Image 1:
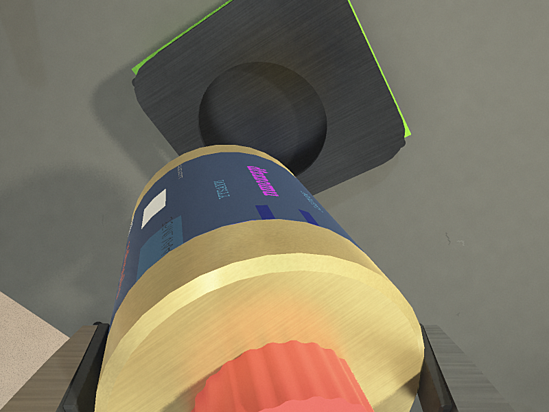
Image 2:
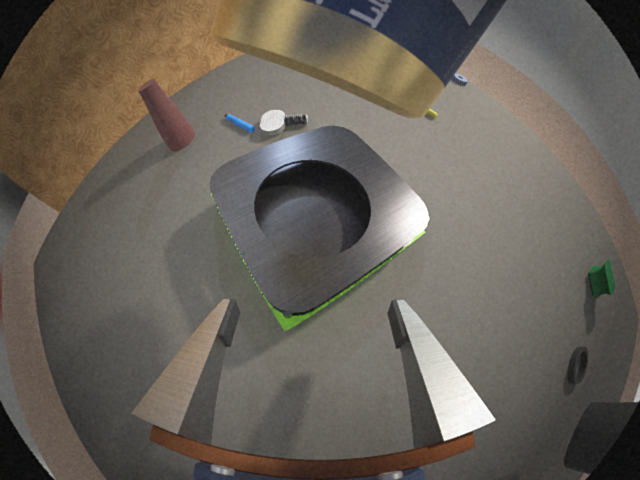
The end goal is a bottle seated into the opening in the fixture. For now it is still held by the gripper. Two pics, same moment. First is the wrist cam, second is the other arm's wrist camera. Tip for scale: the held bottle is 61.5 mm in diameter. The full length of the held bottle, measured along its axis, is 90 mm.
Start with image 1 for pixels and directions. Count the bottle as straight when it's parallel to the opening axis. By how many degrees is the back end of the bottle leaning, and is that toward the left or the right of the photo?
14°, toward the right.
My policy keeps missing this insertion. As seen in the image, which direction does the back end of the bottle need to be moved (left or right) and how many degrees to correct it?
Left, 14 degrees
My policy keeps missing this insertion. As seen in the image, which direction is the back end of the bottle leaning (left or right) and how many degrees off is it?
Right, 14 degrees
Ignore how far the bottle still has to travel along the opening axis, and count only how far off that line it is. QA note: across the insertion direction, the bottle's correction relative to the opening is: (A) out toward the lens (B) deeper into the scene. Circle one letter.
A
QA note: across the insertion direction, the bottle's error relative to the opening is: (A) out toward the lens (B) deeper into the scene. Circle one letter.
B
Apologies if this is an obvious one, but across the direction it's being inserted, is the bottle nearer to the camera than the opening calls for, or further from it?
further
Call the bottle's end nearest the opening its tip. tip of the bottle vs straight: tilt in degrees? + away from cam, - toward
+17°
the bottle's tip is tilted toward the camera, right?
no
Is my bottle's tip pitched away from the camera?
Yes.
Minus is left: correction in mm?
2.9 mm
